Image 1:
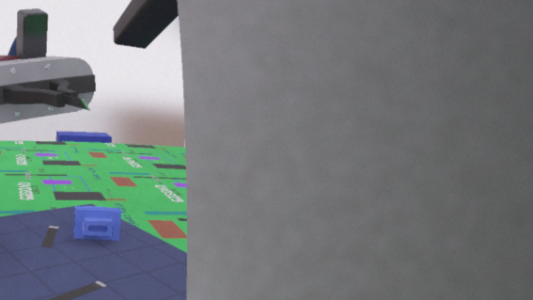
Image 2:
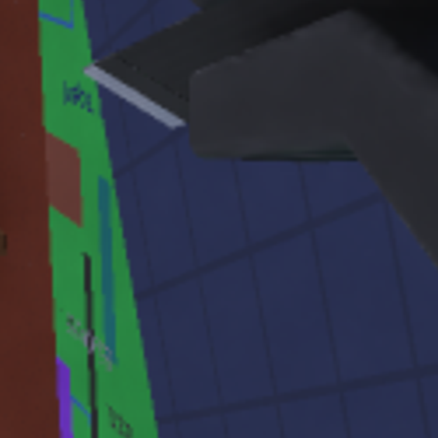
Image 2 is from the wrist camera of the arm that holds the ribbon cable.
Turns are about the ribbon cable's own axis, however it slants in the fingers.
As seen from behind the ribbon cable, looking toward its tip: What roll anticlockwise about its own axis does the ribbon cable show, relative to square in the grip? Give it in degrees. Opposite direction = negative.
-29
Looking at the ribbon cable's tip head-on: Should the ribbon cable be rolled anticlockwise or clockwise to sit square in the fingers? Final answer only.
Clockwise
